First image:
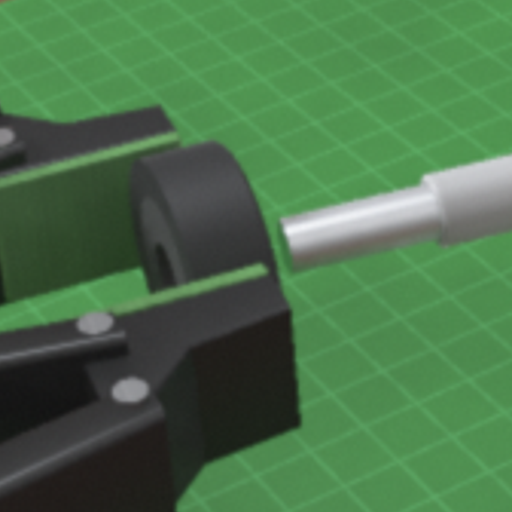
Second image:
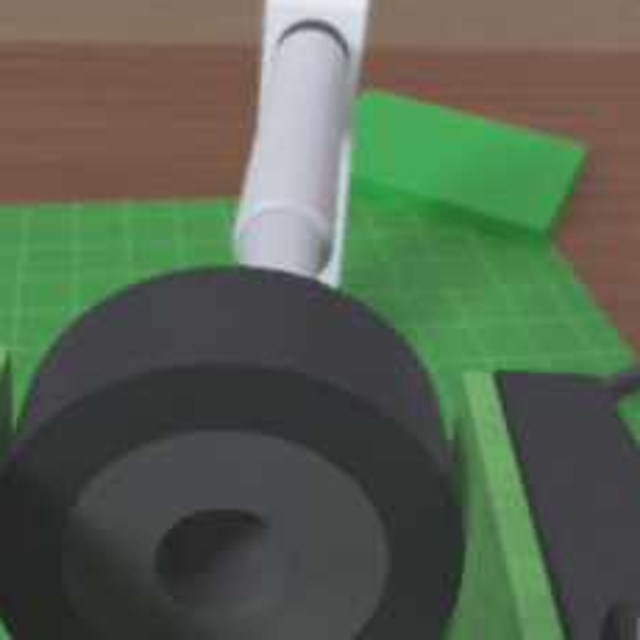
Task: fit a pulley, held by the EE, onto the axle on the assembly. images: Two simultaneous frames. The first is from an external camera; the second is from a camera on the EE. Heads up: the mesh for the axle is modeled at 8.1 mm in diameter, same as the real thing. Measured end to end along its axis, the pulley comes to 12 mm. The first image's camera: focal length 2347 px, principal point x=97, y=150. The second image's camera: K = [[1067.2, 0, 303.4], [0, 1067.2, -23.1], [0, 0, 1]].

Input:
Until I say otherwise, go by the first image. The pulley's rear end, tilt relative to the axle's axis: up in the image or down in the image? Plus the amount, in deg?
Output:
2° down
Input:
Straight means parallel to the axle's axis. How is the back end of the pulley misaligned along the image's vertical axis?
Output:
Tilted down
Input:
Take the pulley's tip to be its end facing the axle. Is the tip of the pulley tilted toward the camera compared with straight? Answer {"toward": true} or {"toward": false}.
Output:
{"toward": false}
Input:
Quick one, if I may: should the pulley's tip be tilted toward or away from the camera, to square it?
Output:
Toward
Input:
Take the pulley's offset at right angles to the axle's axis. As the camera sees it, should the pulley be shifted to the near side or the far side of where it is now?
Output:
the near side
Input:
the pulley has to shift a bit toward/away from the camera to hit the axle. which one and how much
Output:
toward, 2 mm
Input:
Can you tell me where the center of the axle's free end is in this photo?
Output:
x=284, y=247
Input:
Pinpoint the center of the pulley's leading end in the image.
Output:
x=246, y=253
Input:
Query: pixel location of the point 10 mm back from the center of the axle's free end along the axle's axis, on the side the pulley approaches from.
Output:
x=217, y=263
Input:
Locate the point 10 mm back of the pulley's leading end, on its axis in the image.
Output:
x=180, y=272
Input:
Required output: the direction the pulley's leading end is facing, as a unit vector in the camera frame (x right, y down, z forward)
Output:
[0.95, -0.25, 0.19]
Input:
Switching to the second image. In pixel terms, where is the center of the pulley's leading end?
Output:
x=233, y=440
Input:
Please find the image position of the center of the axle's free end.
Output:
x=261, y=389
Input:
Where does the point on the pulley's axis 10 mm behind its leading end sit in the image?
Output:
x=226, y=541
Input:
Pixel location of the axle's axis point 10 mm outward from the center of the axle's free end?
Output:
x=248, y=479
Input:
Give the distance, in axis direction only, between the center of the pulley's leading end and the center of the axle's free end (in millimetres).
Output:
5
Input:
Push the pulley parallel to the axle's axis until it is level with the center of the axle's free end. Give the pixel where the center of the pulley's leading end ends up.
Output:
x=241, y=394
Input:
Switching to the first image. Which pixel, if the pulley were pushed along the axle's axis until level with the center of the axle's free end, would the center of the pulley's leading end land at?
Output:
x=281, y=245
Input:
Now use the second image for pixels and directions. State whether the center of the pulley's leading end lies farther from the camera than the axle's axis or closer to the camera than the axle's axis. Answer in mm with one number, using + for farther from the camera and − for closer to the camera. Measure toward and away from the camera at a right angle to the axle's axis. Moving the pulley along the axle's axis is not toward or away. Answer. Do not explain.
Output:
1
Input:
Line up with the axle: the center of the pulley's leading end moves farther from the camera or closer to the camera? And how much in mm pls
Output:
1 mm closer
